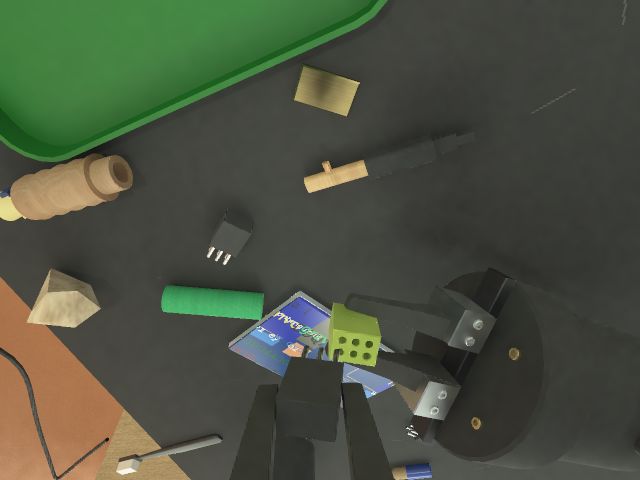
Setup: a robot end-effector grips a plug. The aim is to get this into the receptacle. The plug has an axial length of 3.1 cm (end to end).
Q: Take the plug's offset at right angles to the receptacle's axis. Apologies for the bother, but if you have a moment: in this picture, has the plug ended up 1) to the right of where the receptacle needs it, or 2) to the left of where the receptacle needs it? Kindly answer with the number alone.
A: 2
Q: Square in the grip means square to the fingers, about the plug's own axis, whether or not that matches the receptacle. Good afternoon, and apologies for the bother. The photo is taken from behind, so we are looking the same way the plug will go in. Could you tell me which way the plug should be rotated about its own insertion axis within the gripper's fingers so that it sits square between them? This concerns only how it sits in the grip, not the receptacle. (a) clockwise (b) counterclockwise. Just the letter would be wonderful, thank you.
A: b
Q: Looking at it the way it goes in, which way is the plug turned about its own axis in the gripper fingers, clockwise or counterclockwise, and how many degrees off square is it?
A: 3° clockwise
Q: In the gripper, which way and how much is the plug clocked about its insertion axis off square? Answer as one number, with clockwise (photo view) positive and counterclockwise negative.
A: 3°
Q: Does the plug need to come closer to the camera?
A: No.
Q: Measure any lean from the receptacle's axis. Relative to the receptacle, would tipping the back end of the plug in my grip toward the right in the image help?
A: Yes
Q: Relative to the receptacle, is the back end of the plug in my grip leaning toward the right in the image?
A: No
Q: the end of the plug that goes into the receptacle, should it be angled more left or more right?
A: left
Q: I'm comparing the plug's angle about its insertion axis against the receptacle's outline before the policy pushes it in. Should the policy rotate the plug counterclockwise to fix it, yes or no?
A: No.
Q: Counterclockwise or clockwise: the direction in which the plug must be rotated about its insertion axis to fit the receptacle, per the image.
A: clockwise
